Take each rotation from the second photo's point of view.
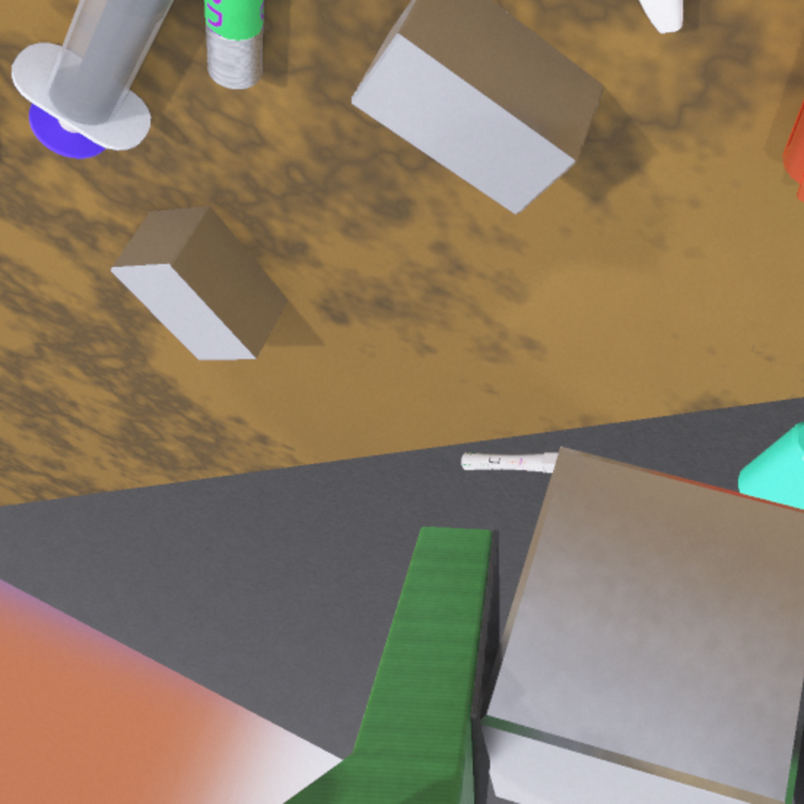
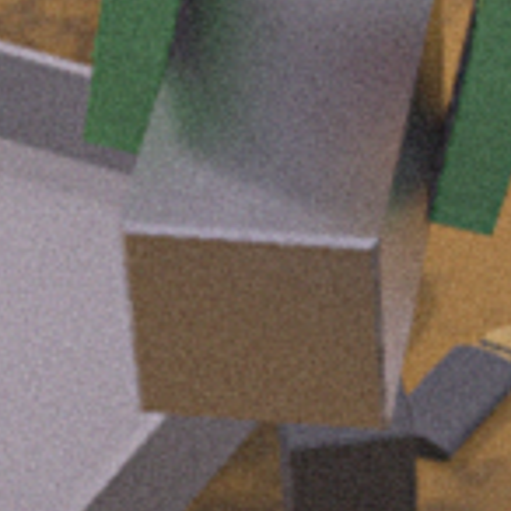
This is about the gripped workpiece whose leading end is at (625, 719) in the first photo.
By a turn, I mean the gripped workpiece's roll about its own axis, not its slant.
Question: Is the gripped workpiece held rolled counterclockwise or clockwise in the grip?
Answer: counterclockwise
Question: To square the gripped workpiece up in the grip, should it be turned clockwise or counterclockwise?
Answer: clockwise
